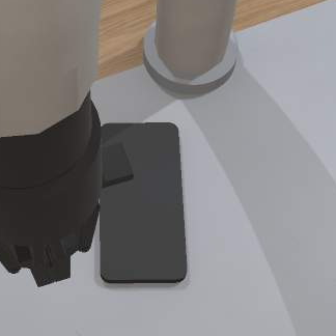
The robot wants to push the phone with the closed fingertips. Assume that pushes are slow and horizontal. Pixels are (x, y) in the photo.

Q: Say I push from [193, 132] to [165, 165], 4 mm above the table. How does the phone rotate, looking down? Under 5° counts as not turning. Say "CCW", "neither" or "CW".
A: CCW
